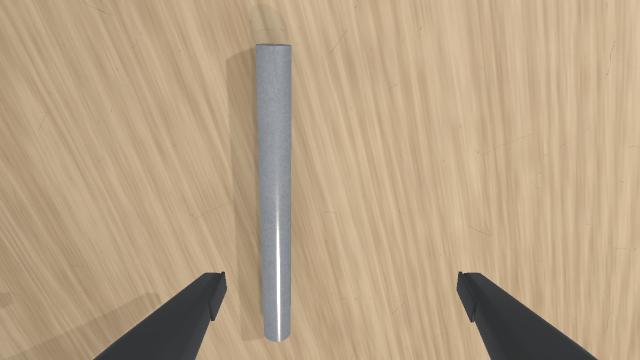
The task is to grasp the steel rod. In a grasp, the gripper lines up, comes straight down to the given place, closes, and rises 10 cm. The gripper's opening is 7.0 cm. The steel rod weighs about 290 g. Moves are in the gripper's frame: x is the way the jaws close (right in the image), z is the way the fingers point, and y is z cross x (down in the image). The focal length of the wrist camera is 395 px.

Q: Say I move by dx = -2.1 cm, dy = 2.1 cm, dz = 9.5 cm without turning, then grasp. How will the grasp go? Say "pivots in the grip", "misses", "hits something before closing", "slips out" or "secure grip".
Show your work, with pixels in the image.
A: Open fingertips: [238, 206] and [365, 205]
Their height above the table: 0.7 cm
Way in: clear.
The fingers overlap it by 1.0 cm from their tips.
Width at the pads: 1.6 cm
Once gripped, the pads press on it head-on.
Weight: about 290 g
Center of mass: [275, 209], 0.2 cm horizontally from the middle of where it's gripped
The pads can hold that.
Answer: secure grip
